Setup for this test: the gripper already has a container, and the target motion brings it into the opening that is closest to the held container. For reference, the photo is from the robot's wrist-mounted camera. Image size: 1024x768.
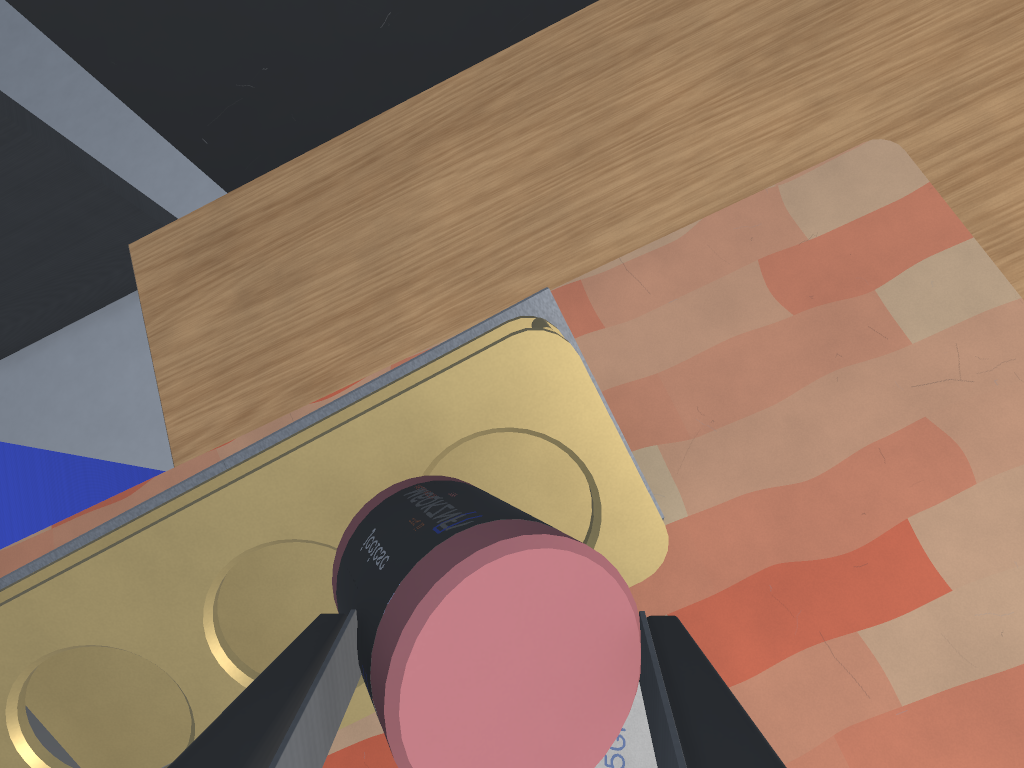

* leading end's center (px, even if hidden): [425, 565]
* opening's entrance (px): [506, 518]
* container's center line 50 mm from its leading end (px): [493, 639]
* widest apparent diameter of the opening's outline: 178 px
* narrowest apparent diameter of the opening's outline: 162 px
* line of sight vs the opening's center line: 26°
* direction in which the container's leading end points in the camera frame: [-0.41, -0.03, 0.91]
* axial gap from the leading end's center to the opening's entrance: 0.0125 m
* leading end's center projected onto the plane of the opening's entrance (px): [429, 543]

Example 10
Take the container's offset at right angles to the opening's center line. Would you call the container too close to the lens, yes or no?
No

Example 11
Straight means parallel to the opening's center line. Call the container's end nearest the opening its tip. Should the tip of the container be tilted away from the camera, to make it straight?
No

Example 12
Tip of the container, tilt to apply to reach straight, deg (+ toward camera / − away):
13°

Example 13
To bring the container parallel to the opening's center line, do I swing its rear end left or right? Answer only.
left

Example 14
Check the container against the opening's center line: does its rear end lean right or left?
right
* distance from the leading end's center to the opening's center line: 0.0243 m
